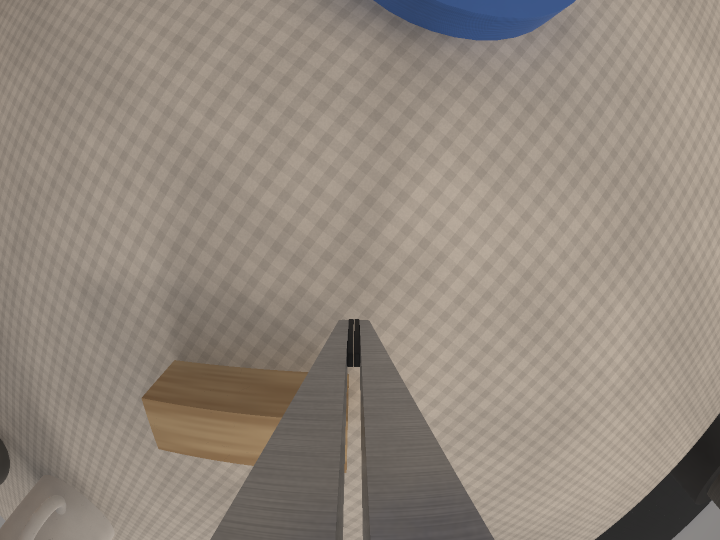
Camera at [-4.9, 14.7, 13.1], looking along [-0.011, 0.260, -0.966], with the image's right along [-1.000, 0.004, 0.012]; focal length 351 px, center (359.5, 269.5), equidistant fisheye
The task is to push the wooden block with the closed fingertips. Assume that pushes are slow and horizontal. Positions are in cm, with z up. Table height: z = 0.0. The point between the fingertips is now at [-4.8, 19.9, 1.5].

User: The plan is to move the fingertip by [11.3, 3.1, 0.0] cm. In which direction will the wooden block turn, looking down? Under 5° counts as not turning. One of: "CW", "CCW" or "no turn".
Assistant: no turn
